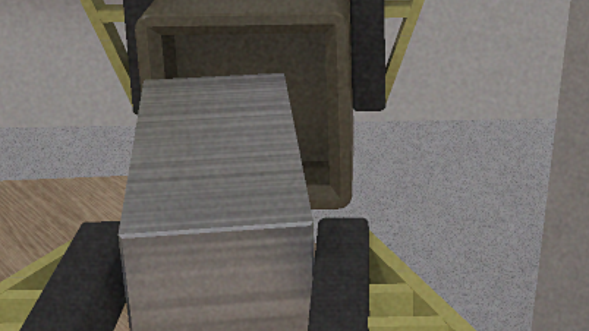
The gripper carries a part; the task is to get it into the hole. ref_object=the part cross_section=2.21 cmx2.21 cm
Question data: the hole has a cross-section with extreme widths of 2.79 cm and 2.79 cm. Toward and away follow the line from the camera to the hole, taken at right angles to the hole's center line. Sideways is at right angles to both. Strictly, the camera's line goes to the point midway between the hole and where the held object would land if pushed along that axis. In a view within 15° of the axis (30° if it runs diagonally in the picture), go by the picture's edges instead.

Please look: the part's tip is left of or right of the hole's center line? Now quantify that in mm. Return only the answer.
3 mm left
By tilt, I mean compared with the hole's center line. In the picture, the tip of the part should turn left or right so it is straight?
right
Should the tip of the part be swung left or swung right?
It should be swung right.
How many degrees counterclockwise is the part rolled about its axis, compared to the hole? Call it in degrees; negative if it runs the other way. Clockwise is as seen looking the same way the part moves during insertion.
0.0
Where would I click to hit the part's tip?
(219, 140)
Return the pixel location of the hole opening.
(246, 115)
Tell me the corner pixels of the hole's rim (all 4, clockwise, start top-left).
(159, 38), (324, 35), (329, 189), (172, 191)
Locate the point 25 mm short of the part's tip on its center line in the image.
(220, 203)
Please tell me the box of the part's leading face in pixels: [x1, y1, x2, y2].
[143, 72, 289, 206]
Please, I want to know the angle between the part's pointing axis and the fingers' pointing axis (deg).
7.5
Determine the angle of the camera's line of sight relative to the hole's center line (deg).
18.8
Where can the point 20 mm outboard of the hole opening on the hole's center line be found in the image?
(234, 154)
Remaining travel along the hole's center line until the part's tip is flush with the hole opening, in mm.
13 mm
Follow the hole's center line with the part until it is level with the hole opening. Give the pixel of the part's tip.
(228, 115)
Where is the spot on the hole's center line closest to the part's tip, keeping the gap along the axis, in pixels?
(238, 140)
